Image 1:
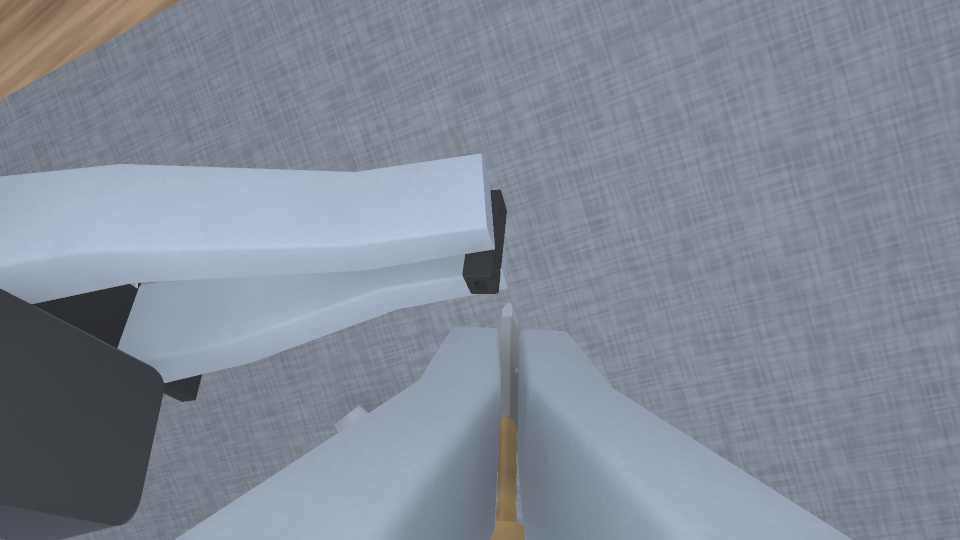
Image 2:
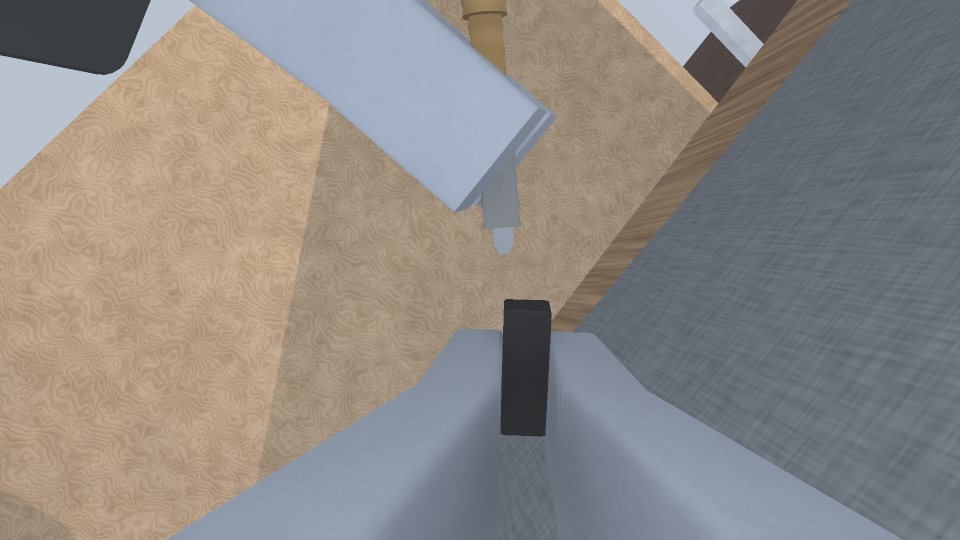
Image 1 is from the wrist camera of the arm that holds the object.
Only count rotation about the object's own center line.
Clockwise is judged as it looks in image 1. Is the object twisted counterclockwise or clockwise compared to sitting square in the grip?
counterclockwise
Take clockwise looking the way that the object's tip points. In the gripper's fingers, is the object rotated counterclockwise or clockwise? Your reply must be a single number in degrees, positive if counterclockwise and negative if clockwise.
19
